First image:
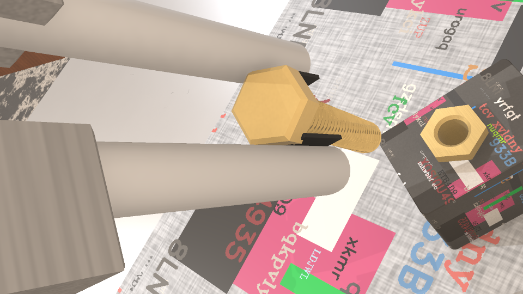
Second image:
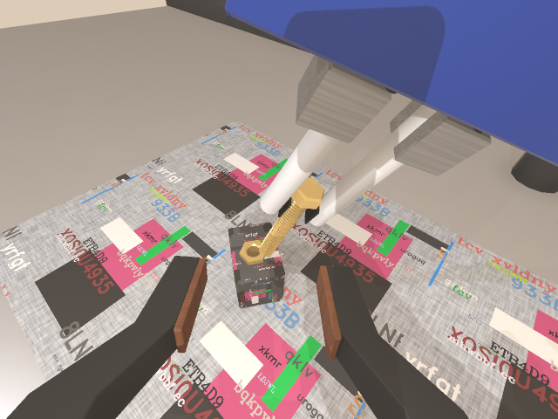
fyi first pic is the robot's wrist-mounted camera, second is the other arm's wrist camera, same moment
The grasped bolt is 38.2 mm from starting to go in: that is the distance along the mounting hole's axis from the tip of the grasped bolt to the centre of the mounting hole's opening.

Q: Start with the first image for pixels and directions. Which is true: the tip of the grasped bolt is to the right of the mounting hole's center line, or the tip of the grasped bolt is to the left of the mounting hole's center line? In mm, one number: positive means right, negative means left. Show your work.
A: Lower end at (366, 137), mounting hole at (452, 130)
Gap along the axis ≈ 38.2 mm
Pushed straight in, it lands at (398, 178)
Its miss has a component of 60.9 px left
Scale that way ≈ 2.45 px/mm
Offset = 60.9 / 2.45 = 24.9 mm
Answer: -24.9
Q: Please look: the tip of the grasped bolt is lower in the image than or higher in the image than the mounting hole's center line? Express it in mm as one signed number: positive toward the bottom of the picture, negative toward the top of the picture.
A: +15.7
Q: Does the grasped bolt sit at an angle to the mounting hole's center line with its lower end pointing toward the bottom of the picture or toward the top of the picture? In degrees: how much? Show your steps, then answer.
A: Lower end at (366, 137)
50 mm back along its center line: (309, 119)
If it were straight, that would be at (306, 62)
The difference has a component of 49.5 px toward the bottom of the picture
At about 2.77 px/mm, that's 49.5 / 2.77 = 17.9 mm
Its tail end leans asin(17.9 / 50) = 21° that way, so its lower end points toward the top of the picture
Answer: up, 21 degrees
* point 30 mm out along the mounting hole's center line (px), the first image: (433, 94)
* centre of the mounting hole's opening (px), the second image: (253, 250)
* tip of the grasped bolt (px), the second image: (265, 250)
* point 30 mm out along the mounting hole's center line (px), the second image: (252, 230)
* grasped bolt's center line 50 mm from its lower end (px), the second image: (292, 213)
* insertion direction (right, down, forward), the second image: [-0.03, 0.69, 0.72]
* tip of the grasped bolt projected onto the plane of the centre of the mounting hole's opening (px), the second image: (265, 275)
